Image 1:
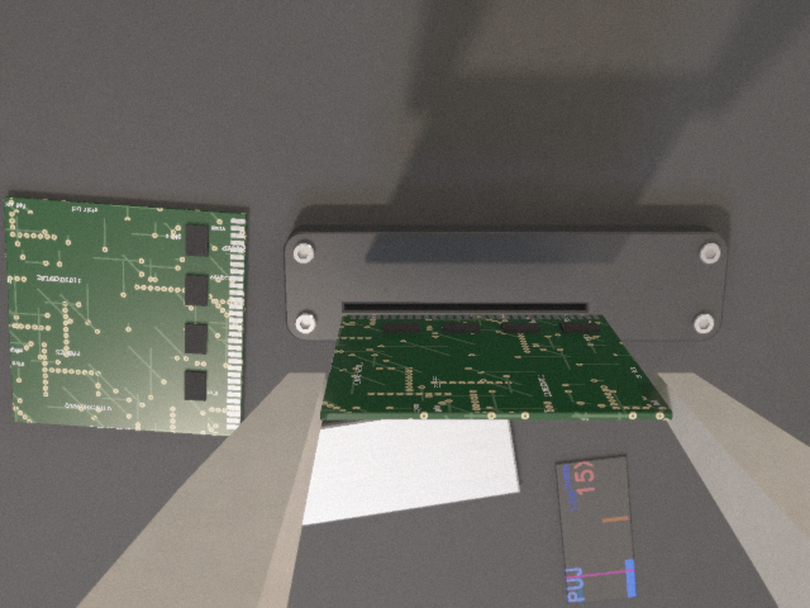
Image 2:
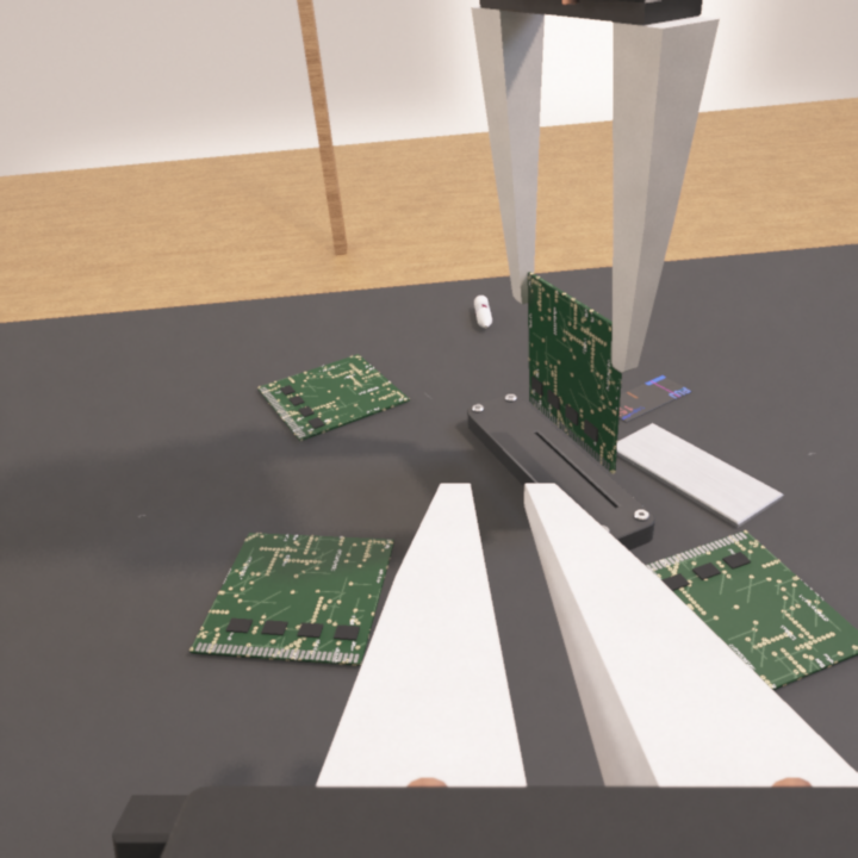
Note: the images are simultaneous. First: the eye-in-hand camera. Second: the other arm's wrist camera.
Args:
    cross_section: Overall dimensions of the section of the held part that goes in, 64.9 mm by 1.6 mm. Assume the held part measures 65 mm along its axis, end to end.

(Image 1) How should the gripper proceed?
Shift the held part 1 mm to the left and 2 mm away from the viewer. Then guide it straight in.
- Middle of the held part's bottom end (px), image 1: (472, 317)
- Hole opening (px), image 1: (465, 307)
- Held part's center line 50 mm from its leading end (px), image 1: (489, 387)
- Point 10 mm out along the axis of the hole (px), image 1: (467, 318)
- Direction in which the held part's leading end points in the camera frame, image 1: [0.00, -0.27, 0.96]
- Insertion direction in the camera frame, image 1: [0.00, -0.28, 0.96]
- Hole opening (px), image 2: (573, 466)
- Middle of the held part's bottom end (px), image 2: (569, 435)
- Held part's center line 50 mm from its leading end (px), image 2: (571, 332)
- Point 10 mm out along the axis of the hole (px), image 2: (574, 448)
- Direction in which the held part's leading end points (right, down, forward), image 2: [0.09, 0.83, 0.56]
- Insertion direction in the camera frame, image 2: [0.08, 0.83, 0.56]
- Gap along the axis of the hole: 17 mm
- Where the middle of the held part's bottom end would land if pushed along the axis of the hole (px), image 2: (568, 466)
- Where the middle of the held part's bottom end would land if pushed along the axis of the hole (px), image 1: (468, 298)
